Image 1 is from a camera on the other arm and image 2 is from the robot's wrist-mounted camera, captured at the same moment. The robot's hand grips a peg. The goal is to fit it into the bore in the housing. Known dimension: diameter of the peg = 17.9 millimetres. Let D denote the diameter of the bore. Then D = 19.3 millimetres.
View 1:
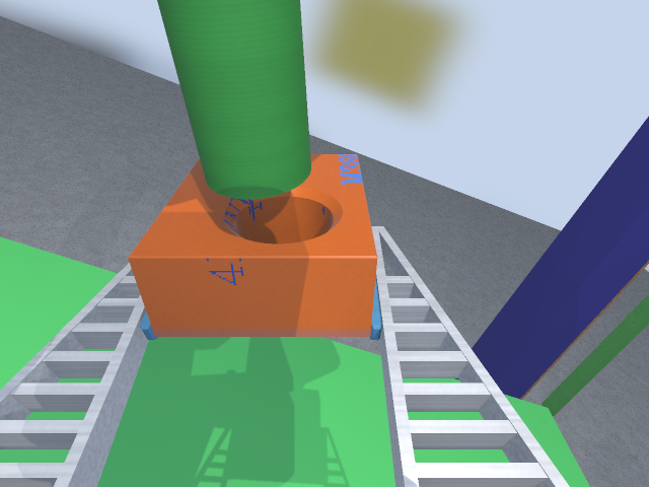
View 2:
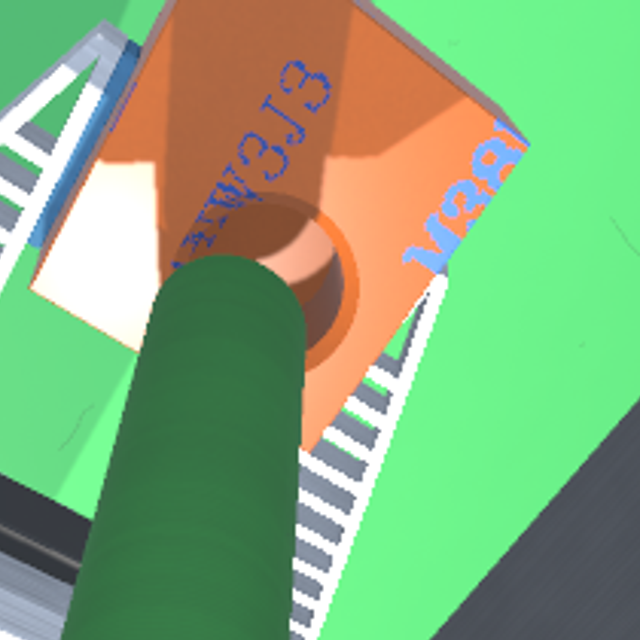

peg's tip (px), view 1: (259, 170)
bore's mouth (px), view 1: (283, 211)
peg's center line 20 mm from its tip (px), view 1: (237, 41)
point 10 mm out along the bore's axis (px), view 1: (280, 161)
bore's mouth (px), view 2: (265, 291)
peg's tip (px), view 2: (228, 333)
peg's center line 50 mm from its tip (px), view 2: (184, 603)
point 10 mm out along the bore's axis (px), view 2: (269, 323)
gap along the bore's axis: 9.9 mm
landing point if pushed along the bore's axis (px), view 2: (226, 301)
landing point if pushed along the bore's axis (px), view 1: (264, 220)
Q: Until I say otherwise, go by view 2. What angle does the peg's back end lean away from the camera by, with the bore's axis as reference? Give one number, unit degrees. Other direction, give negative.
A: 3.6
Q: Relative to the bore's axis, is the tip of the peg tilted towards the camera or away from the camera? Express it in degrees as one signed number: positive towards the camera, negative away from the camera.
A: 3.6
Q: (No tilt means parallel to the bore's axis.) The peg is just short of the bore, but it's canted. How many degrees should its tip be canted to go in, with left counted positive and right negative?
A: +5.4°
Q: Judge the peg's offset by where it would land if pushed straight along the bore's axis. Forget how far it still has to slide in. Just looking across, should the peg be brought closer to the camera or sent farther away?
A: closer
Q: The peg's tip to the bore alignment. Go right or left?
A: right
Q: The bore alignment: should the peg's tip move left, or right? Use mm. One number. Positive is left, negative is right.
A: -4.7
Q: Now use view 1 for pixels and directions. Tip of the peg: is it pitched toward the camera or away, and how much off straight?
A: Away, 5.7°
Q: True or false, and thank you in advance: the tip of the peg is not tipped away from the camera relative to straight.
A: False
